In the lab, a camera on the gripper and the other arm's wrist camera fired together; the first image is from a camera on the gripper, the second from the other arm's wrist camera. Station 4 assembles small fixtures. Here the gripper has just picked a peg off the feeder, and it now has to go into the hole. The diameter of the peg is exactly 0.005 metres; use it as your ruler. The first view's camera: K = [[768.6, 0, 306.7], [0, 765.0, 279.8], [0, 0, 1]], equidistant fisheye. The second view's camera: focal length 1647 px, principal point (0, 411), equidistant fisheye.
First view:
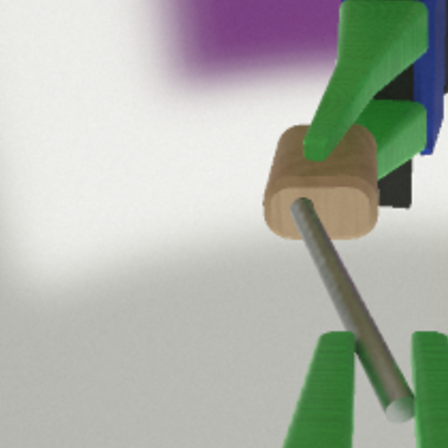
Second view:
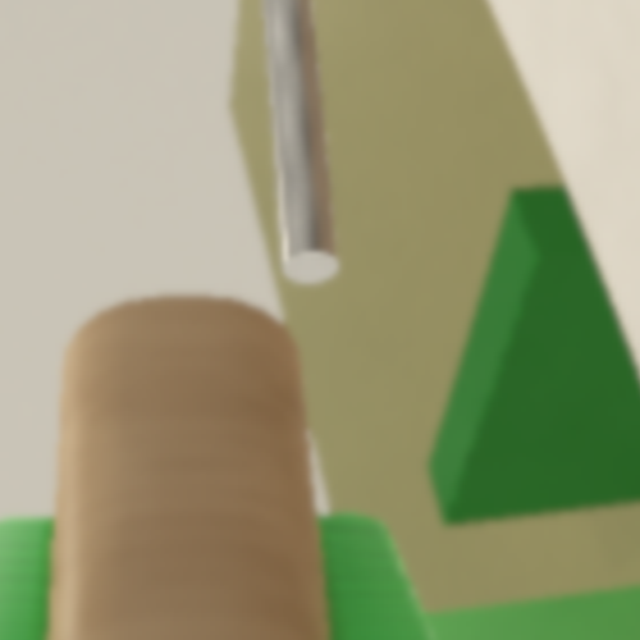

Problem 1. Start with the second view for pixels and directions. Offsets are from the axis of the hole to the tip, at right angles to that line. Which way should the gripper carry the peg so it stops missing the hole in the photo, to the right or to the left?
It should carry it to the left.

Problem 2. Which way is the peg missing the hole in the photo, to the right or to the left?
It's missing it to the right.

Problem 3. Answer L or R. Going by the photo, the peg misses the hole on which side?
R

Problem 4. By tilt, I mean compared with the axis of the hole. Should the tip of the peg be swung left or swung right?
It should be swung right.

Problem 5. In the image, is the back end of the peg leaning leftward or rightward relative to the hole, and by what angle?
Rightward, 2°

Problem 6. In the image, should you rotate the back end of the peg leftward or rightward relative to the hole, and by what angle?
Leftward, 2°

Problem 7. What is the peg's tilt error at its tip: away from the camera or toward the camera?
The tip is off by 16° away from the camera.

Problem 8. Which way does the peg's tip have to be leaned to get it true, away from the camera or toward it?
Toward

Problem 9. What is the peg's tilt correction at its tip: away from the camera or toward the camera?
The tip needs 16° toward the camera.
